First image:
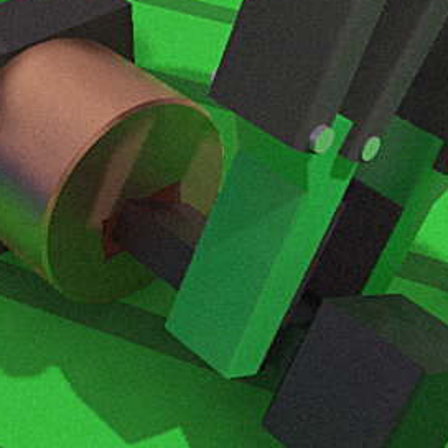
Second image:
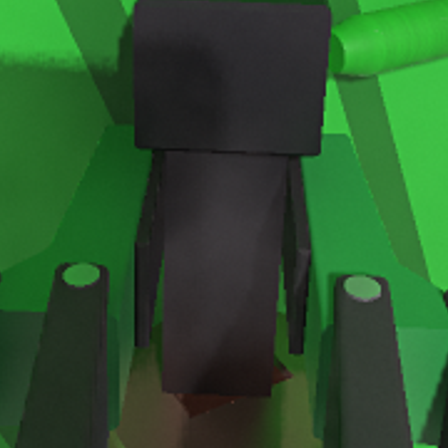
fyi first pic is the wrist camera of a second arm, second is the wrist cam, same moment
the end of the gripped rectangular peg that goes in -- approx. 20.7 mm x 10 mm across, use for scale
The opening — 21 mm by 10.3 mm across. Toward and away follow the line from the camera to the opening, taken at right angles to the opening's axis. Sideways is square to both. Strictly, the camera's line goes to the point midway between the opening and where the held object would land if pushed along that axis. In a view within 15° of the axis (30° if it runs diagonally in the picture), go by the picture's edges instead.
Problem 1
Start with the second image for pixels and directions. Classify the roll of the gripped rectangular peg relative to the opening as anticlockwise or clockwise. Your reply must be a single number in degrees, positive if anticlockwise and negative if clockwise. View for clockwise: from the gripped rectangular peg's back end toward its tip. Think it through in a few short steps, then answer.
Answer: Across its tip, its midline runs from (164, 373) to (270, 378)
Matched to the opening, that would run from (169, 394) to (262, 359)
So it's rolled about 31° clockwise
Answer: -31

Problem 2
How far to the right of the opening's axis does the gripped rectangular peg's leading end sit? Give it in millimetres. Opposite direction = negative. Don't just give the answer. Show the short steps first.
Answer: Tip at (217, 376), opening at (227, 376)
Gap along the axis ≈ 0.1 mm
Pushed straight in, it lands at (217, 376)
Its miss has a component of 10.4 px to the left
Scale that way ≈ 5.13 px/mm
Offset = 10.4 / 5.13 = 2.0 mm
Answer: -2.0
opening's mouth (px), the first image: (142, 220)
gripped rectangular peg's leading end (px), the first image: (149, 219)
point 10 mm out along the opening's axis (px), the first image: (171, 242)
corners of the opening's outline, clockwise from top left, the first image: (104, 223), (177, 183), (177, 218), (106, 258)
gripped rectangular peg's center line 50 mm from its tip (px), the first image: (308, 338)
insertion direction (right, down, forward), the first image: [-0.69, -0.49, 0.53]
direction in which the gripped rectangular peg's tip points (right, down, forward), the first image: [-0.69, -0.49, 0.53]
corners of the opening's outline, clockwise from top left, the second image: (167, 376), (259, 343), (287, 375), (192, 412)
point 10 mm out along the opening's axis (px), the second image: (229, 334)
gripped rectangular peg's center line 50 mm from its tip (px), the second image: (226, 147)
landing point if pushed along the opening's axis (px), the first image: (149, 219)

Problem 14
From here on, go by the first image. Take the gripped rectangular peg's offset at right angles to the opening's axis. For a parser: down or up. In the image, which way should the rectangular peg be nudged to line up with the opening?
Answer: down
